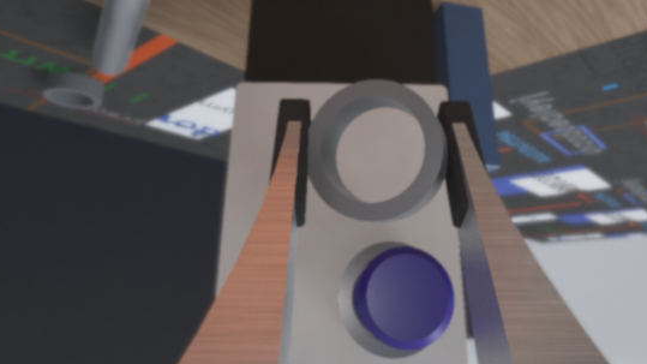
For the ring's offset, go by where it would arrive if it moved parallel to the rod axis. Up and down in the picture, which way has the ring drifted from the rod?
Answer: Up
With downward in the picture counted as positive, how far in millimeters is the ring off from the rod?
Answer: -32.6 mm
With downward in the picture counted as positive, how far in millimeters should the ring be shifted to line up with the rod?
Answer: +32.6 mm
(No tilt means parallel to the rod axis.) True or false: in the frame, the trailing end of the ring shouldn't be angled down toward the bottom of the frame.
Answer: True
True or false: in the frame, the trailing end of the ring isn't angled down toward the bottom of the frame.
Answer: False
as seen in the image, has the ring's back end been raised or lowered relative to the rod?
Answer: it's been lowered.
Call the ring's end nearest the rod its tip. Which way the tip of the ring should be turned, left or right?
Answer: It should be turned to the left.
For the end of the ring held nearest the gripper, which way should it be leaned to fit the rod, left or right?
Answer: right
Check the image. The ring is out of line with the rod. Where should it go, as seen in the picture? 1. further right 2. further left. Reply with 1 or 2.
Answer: 1
